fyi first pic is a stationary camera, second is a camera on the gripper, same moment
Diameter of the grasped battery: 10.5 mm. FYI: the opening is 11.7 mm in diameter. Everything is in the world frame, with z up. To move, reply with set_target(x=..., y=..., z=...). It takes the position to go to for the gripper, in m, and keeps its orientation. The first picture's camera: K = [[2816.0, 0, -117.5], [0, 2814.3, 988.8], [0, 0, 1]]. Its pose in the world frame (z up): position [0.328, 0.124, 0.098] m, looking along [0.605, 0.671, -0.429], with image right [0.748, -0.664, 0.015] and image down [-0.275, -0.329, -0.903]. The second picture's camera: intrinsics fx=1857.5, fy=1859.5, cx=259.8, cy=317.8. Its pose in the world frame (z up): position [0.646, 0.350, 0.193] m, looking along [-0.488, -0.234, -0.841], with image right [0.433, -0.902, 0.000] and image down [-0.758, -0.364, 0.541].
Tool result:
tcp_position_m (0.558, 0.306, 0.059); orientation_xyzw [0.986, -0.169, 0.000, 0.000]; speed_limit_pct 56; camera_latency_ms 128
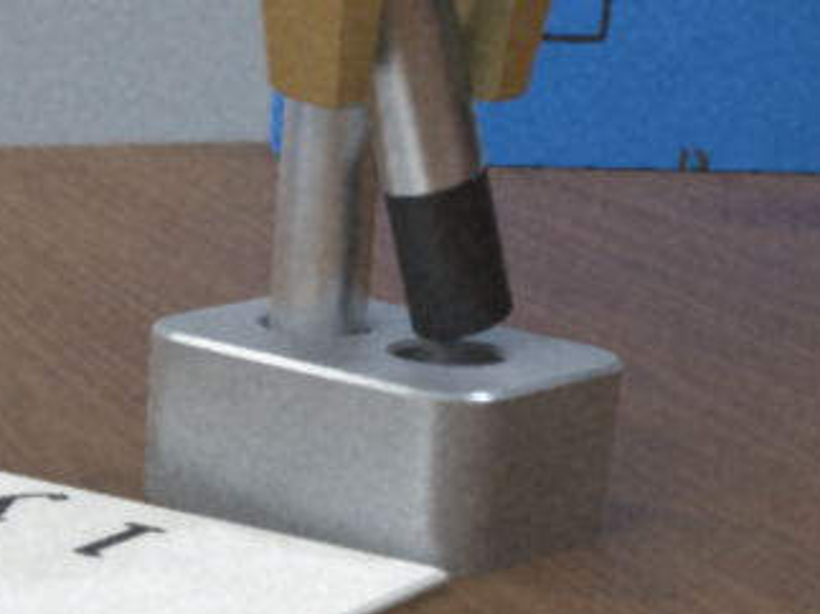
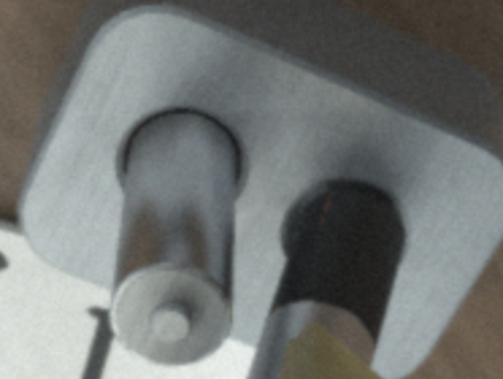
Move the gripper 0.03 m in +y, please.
set_target(x=0.558, y=0.336, z=0.059)

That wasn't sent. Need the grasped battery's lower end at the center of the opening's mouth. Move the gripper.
set_target(x=0.556, y=0.306, z=0.056)
